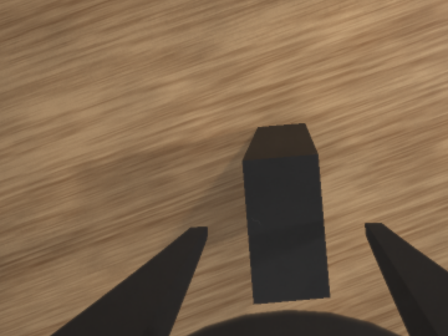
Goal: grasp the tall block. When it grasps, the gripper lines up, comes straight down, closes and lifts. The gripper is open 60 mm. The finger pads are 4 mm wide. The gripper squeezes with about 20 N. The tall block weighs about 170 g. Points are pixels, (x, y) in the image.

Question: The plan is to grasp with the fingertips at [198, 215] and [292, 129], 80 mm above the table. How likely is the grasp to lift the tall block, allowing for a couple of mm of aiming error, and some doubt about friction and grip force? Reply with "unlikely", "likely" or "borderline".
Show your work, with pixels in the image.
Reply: Way in: clear.
The fingers overlap it by 22 mm from their tips.
They meet a corner or a slope.
That's too steep for friction to hold.
Answer: unlikely
